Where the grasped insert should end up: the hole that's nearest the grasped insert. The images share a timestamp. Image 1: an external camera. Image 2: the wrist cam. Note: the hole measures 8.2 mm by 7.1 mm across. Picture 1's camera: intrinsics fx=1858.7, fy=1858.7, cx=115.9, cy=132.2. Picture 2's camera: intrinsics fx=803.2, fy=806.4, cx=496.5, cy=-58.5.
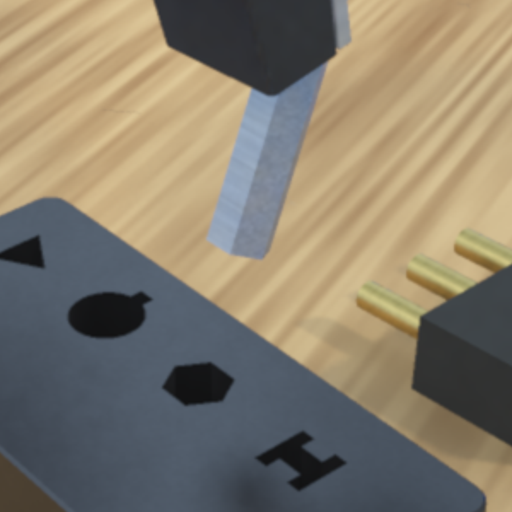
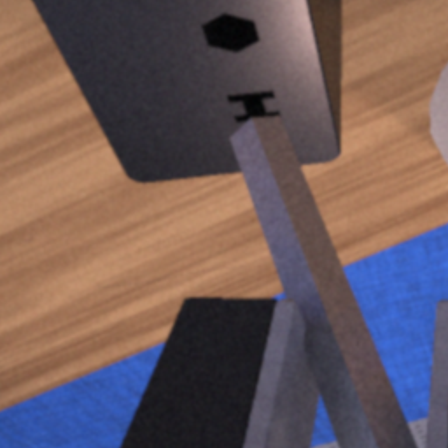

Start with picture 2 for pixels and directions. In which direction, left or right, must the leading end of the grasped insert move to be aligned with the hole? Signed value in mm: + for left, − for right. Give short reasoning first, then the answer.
Leading end at [258, 135], hole at [231, 33]
Gap along the axis ≈ 16.6 mm
Pushed straight in, it lands at [268, 34]
Its miss has a component of 37.5 px right
Scale that way ≈ 7.54 px/mm
Offset = 37.5 / 7.54 = 5.0 mm
Answer: 5.0
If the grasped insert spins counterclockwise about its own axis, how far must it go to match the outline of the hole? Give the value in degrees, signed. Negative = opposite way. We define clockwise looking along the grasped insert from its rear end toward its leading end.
-3
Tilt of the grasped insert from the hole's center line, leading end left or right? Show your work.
Leading end at [258, 135]
30 mm back along its center line: [345, 360]
If it were straight, that would be at [232, 397]
The difference has a component of 109.0 px right
At about 10.49 px/mm, that's 109.0 / 10.49 = 10.4 mm
Its rear end leans asin(10.4 / 30) = 20° that way, so its leading end points left
Answer: left
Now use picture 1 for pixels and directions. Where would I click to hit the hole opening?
[198, 383]
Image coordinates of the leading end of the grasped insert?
[238, 245]
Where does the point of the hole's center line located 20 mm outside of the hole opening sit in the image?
[195, 231]
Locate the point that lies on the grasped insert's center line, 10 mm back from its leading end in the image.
[264, 158]
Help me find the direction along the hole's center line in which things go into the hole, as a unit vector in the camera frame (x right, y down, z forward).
[0.04, 0.86, 0.51]
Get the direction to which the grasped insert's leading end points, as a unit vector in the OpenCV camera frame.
[-0.26, 0.92, 0.30]
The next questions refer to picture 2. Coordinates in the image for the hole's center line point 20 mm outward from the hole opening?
[212, 158]
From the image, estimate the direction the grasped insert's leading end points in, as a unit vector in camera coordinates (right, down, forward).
[-0.48, -0.59, 0.65]
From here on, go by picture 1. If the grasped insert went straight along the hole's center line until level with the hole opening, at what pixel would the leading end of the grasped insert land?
[238, 370]
